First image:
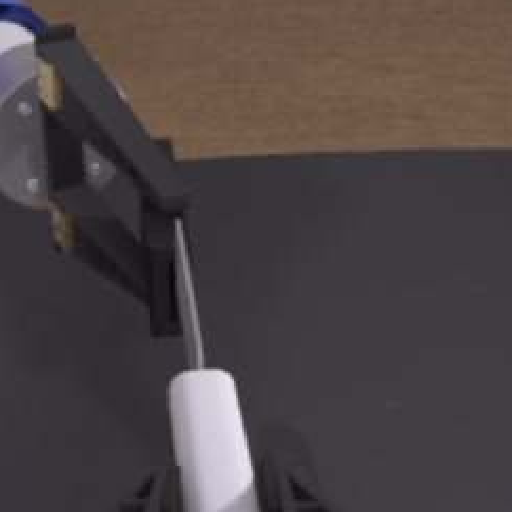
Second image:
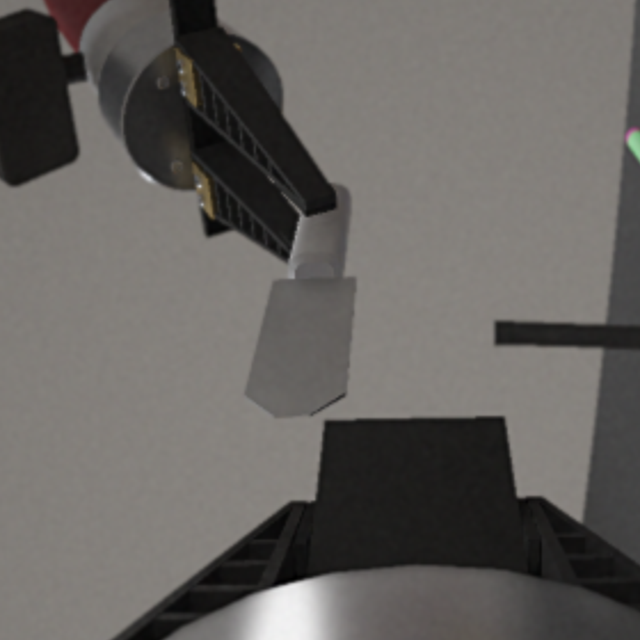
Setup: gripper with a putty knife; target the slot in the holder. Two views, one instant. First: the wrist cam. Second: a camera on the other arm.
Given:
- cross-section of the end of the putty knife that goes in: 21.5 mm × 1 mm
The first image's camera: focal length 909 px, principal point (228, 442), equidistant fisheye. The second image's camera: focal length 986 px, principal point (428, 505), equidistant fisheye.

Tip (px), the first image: (176, 240)
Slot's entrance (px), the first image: (172, 291)
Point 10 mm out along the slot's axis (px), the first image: (174, 311)
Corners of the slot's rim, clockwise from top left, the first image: (168, 259), (174, 259), (175, 322), (169, 322)
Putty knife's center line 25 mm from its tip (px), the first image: (184, 291)
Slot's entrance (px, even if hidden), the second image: (412, 443)
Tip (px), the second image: (291, 416)
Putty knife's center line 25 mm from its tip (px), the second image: (301, 354)
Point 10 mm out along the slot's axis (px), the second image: (411, 414)
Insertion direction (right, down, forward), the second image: [0.02, 0.63, -0.78]
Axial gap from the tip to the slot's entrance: 11 mm
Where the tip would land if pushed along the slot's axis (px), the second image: (286, 449)
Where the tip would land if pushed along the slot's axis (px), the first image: (172, 220)
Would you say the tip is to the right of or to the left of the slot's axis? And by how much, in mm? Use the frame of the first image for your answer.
3 mm right
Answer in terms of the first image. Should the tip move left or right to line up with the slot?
Left
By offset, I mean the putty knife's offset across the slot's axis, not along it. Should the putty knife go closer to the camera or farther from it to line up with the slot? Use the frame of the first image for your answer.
Farther
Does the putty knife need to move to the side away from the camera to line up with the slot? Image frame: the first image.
Yes
